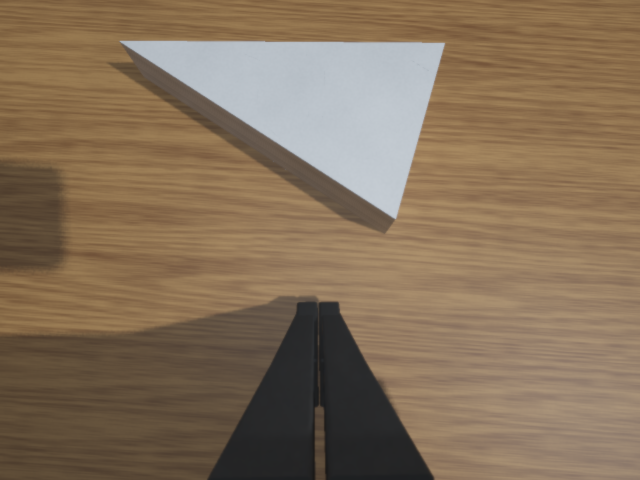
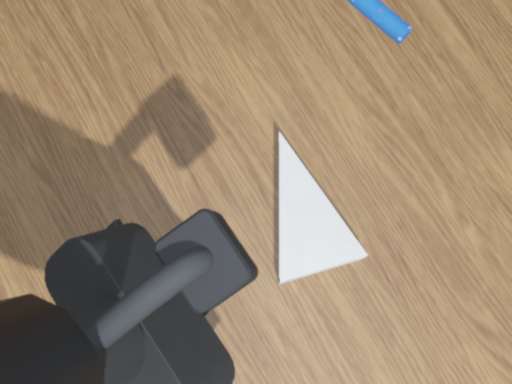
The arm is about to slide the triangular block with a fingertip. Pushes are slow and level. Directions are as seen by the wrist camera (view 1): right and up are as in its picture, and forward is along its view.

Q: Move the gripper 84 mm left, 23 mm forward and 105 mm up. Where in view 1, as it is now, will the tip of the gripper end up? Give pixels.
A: (96, 30)

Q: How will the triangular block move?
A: It slides along with almost no turn.

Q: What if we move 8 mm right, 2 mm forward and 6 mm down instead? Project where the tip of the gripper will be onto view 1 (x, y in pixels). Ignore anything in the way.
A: (343, 339)
